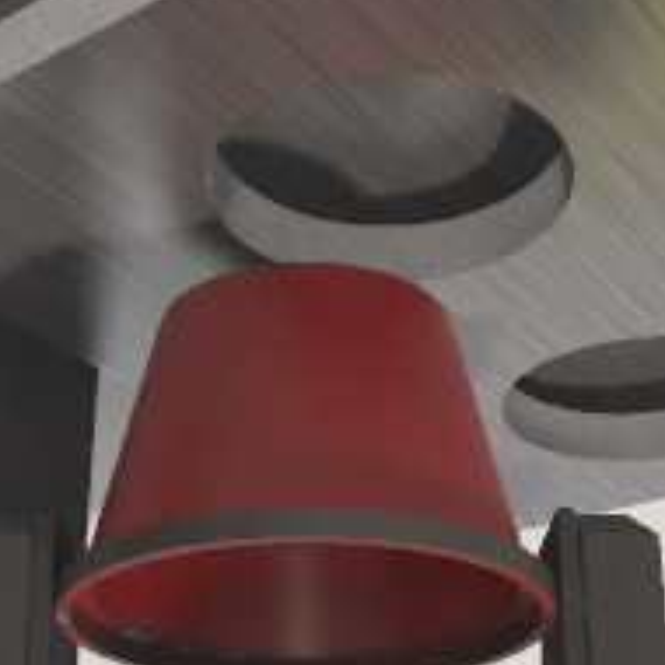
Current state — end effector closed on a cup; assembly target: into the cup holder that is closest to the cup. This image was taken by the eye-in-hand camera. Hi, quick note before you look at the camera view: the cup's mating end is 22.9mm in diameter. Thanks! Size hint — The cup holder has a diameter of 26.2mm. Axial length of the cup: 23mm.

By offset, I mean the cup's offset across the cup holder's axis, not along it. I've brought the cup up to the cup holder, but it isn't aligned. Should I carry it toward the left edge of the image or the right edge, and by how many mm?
The right edge, 6.1 mm

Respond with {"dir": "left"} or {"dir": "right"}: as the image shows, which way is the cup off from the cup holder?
{"dir": "left"}

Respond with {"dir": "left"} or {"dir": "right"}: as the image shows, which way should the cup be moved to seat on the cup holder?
{"dir": "right"}

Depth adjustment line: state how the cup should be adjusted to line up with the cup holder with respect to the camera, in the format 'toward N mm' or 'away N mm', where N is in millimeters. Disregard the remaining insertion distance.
toward 11.7 mm

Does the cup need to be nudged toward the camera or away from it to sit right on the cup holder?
Toward it
